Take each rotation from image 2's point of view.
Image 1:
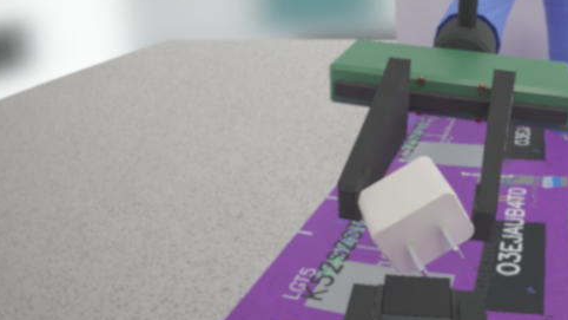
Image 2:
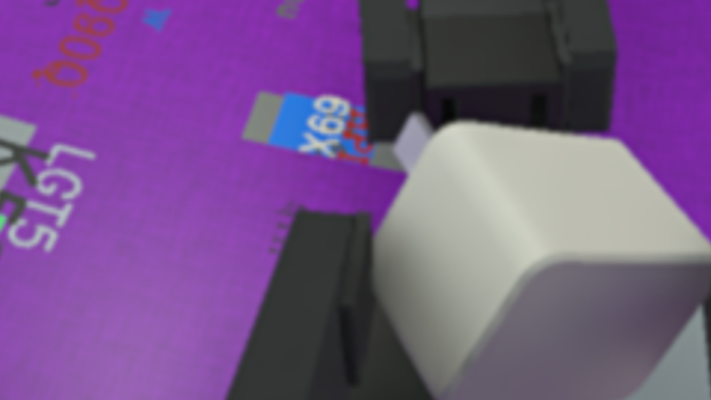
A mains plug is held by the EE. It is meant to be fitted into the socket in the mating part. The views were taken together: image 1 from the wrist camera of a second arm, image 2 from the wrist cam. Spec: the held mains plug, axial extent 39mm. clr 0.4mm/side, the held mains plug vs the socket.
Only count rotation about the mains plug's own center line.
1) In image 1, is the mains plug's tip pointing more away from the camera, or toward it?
Toward
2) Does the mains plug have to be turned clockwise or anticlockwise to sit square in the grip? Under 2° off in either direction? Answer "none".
Anticlockwise
